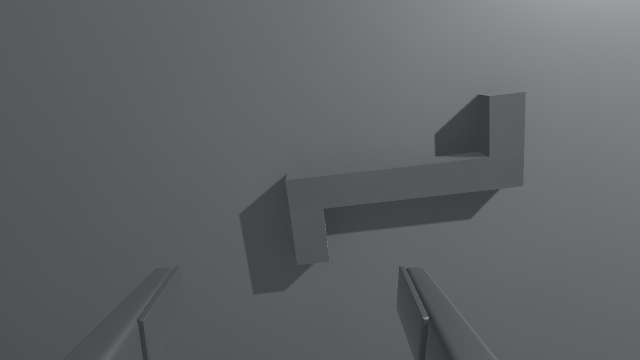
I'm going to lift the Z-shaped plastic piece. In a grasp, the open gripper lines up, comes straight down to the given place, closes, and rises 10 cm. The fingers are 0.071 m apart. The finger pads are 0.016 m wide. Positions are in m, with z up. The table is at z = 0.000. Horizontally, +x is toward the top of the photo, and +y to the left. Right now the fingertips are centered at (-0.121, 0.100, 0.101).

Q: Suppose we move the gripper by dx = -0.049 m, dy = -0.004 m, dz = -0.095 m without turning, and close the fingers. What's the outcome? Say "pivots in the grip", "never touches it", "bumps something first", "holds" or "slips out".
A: never touches it

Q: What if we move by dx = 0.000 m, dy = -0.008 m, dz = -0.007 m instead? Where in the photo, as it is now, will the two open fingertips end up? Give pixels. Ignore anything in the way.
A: (212, 276) and (415, 276)

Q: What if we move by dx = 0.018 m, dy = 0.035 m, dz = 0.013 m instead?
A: (39, 256) and (290, 256)

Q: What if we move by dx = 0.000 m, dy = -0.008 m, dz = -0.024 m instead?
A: (224, 254) and (405, 254)

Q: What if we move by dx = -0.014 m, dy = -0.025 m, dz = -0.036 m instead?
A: (271, 272) and (436, 272)

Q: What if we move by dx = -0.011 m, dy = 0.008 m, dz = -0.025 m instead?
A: (184, 280) and (363, 280)

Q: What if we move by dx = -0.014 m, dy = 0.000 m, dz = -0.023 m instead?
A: (204, 289) and (383, 288)

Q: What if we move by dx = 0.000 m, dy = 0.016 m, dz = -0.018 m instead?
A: (155, 263) and (345, 262)

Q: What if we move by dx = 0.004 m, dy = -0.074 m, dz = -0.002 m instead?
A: (406, 270) and (614, 269)
